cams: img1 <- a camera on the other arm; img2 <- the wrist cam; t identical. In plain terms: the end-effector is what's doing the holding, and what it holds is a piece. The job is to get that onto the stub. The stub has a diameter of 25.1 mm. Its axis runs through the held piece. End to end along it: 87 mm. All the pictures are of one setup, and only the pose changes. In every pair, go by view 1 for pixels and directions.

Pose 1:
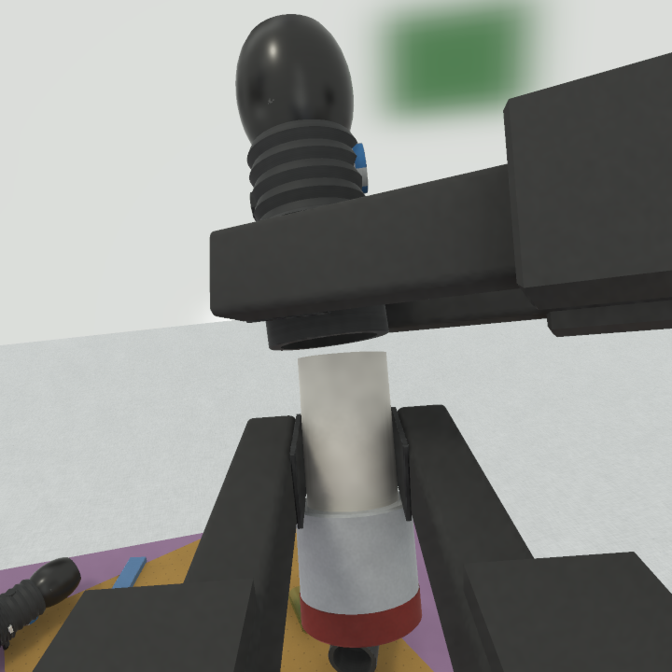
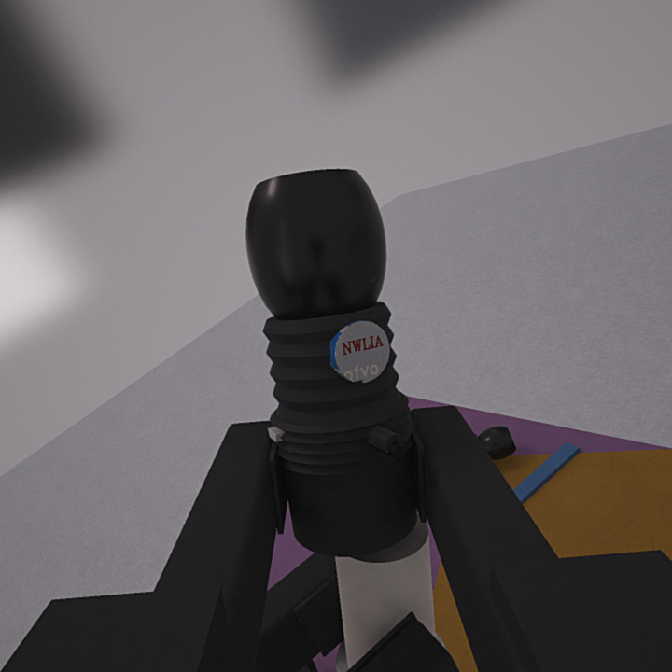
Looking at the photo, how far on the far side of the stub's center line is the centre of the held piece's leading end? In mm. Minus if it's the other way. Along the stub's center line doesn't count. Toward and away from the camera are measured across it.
-5.5
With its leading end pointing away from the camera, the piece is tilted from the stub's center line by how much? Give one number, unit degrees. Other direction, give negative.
0
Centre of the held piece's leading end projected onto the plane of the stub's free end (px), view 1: [330, 355]
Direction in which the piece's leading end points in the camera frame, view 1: [0.14, 0.98, -0.10]

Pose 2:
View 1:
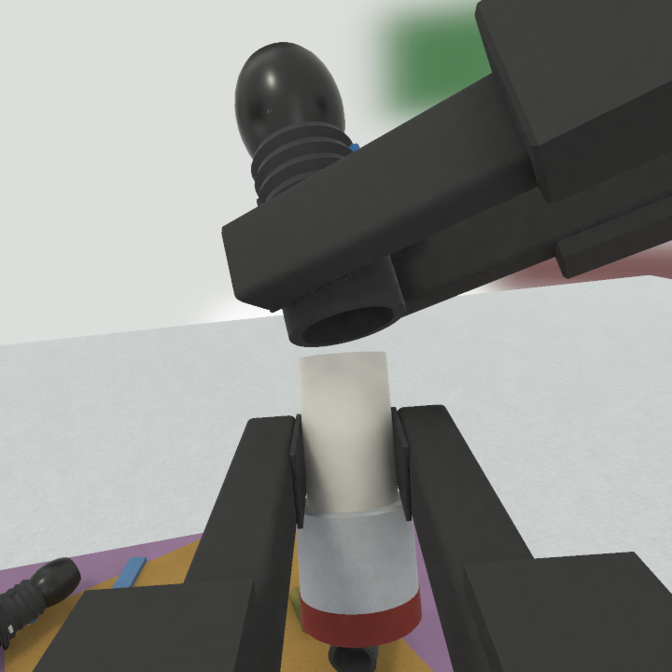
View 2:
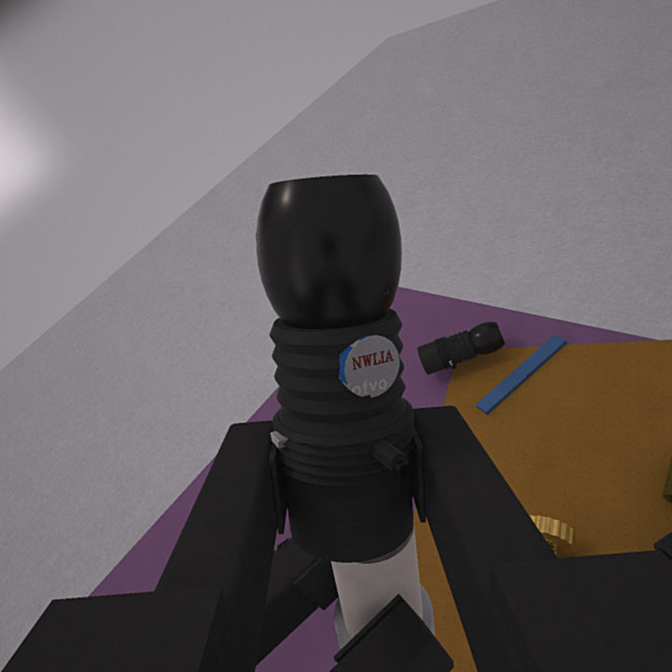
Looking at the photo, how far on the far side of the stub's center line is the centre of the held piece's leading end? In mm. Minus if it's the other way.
-5.9
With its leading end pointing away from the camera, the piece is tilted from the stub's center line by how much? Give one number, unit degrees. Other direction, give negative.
-10
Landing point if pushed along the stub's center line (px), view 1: [350, 353]
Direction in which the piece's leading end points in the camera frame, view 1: [0.25, 0.93, -0.27]

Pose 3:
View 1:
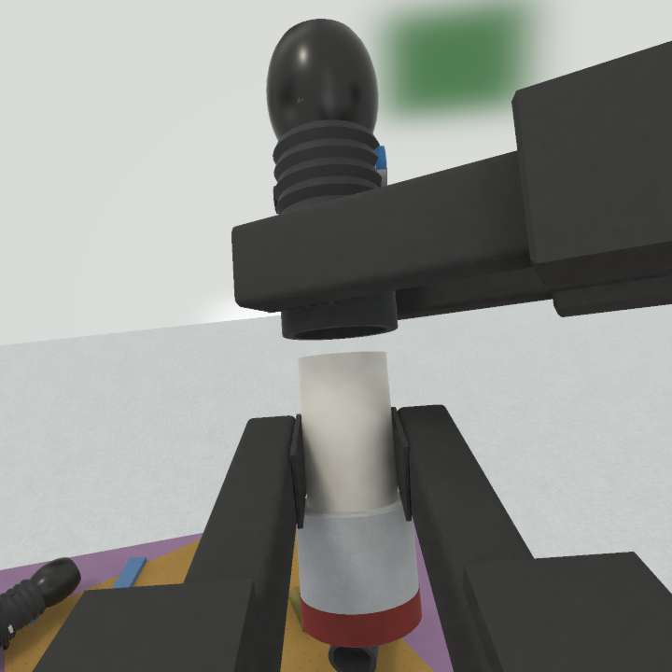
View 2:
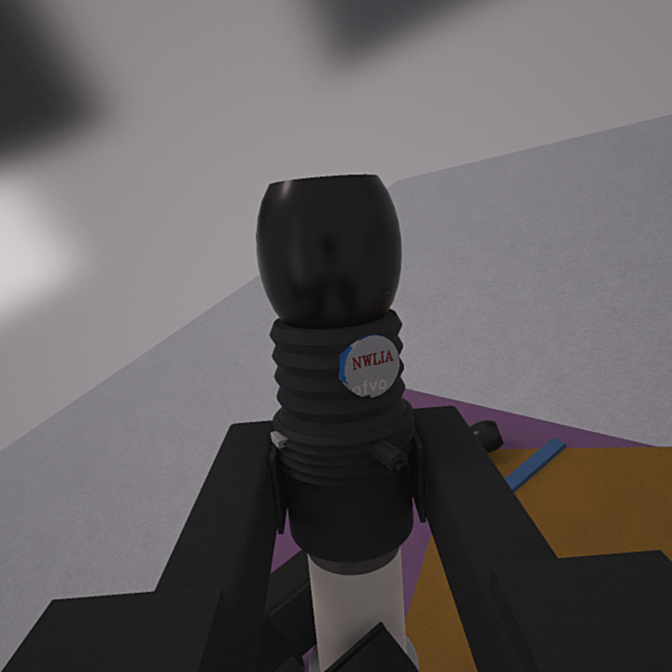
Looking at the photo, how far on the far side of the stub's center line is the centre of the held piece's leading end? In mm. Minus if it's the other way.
0.0
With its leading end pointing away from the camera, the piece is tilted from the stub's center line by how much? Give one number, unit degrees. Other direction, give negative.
0
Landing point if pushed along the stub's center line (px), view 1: [341, 355]
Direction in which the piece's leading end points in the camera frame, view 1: [0.07, 0.99, -0.11]

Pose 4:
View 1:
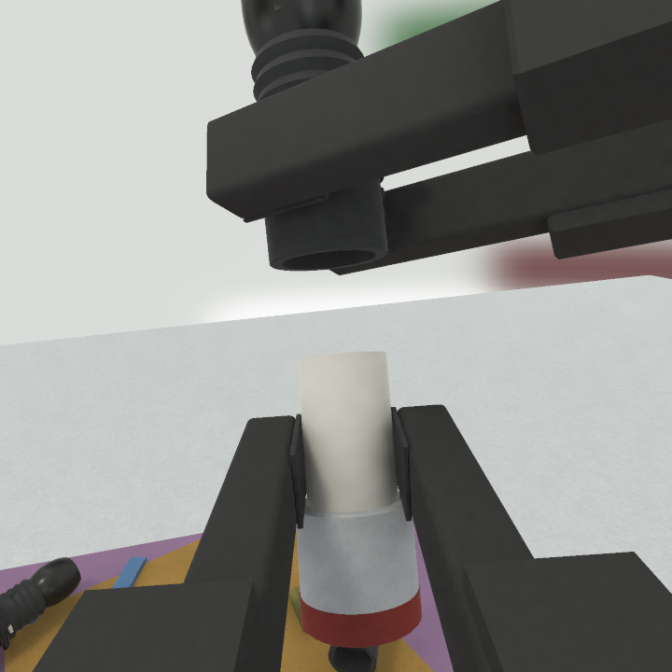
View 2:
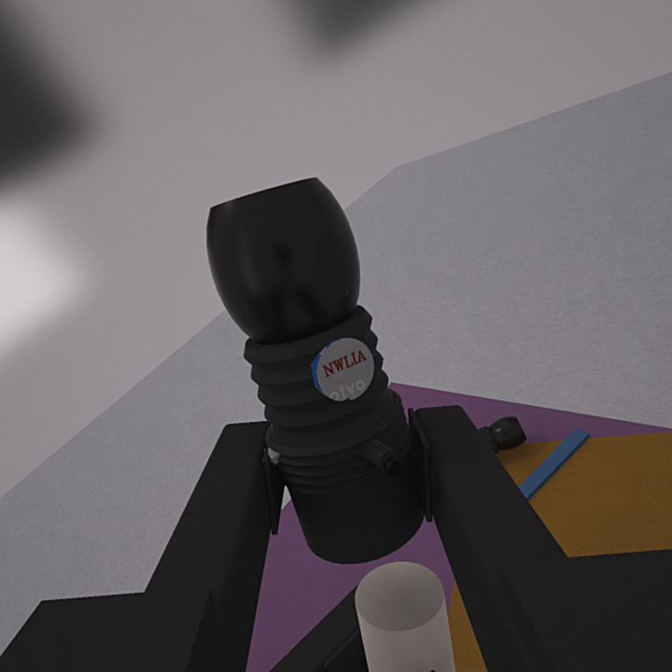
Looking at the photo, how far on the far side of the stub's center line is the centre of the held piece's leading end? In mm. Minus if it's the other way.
-5.5
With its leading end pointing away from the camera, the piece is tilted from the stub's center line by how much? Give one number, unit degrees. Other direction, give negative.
5
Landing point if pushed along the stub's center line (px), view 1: [335, 355]
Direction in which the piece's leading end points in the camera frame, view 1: [0.11, 0.99, -0.01]

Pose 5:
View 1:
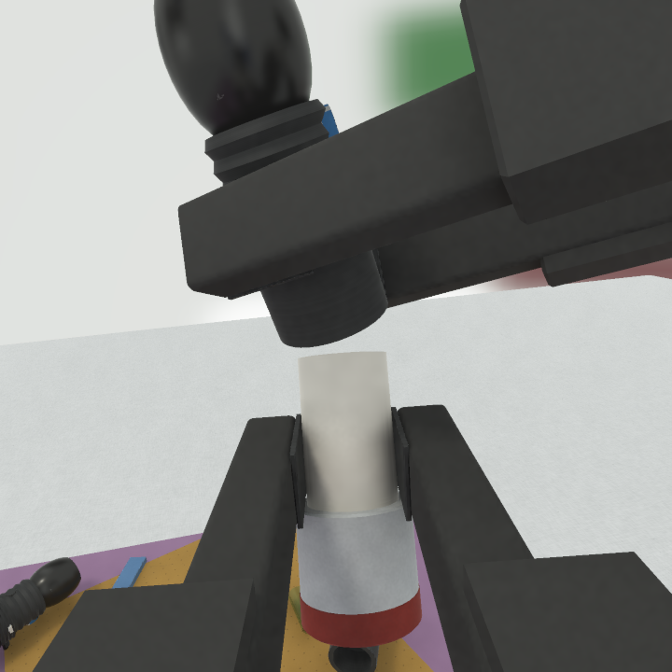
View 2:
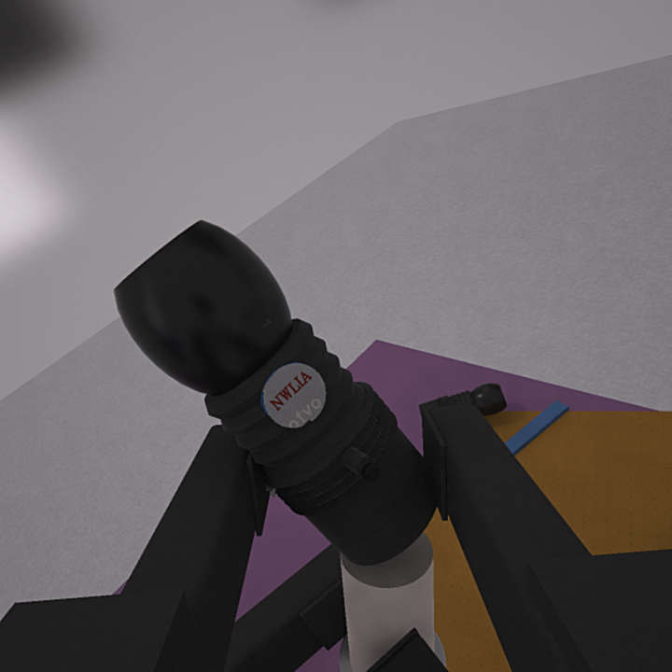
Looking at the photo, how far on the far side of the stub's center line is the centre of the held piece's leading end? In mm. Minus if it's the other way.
2.3
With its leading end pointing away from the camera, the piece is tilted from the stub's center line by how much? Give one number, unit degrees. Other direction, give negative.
30
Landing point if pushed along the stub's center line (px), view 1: [336, 356]
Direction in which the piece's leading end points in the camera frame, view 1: [0.32, 0.87, 0.39]
